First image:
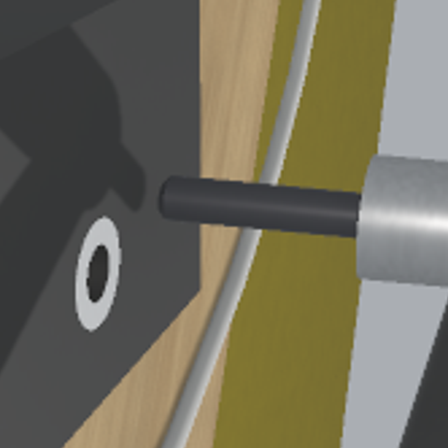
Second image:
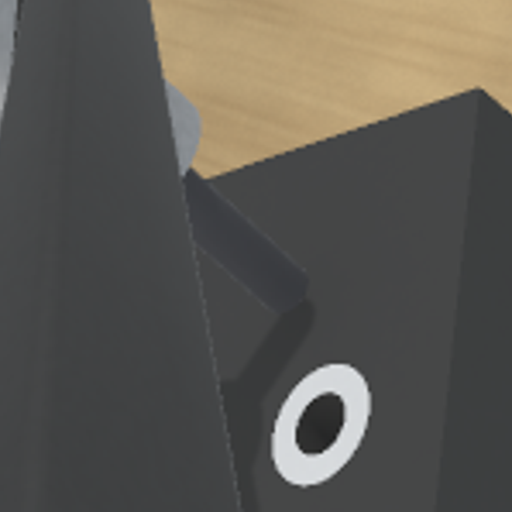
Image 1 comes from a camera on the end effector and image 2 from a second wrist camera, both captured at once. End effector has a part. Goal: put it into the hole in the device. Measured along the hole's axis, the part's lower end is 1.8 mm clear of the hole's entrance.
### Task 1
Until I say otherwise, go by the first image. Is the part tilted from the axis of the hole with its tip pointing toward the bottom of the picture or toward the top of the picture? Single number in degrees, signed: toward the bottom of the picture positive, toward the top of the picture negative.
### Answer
-2
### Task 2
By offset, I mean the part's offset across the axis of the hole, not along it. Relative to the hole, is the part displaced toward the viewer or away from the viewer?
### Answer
Away from the viewer
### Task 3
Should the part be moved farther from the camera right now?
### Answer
No
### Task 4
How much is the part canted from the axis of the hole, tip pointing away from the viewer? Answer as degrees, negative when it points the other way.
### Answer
-4
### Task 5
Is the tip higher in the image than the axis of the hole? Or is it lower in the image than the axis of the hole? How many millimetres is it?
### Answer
higher, 7 mm
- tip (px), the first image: [162, 197]
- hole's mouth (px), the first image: [97, 273]
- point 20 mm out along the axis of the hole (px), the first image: [340, 288]
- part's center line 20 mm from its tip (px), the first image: [390, 218]
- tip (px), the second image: [292, 294]
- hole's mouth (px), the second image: [320, 424]
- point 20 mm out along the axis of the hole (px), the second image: [129, 290]
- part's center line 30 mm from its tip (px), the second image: [33, 63]
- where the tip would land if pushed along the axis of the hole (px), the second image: [307, 305]
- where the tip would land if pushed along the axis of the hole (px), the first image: [142, 195]
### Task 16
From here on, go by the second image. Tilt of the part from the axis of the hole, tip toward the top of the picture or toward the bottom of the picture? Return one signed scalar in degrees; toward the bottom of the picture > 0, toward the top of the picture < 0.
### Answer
+4
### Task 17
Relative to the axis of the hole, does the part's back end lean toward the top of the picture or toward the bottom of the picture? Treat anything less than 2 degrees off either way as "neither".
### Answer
up
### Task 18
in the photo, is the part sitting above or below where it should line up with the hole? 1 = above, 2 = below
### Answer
1
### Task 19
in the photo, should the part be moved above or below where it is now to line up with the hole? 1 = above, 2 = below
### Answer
2
